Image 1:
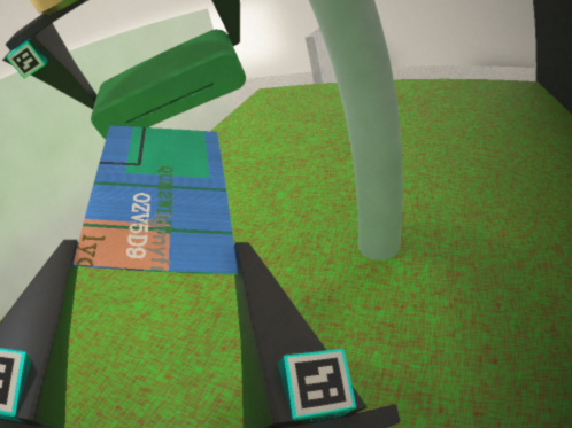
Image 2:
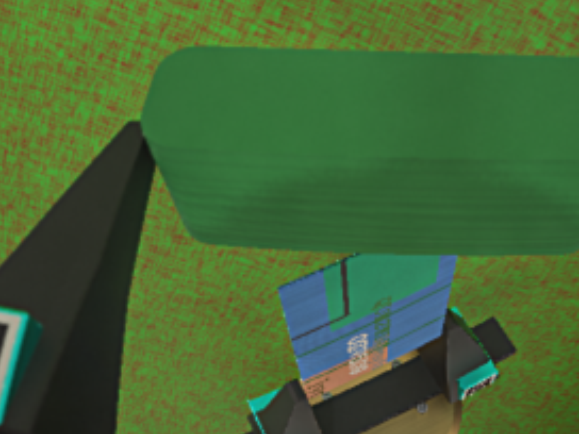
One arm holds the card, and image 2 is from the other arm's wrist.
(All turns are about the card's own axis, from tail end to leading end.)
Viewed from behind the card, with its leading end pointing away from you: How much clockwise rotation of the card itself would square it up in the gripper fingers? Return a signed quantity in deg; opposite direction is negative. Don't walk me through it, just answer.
-1
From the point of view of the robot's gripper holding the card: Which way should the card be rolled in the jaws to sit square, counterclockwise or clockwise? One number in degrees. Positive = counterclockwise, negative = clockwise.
1
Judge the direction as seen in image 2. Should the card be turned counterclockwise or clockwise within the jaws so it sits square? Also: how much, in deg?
clockwise, 1°
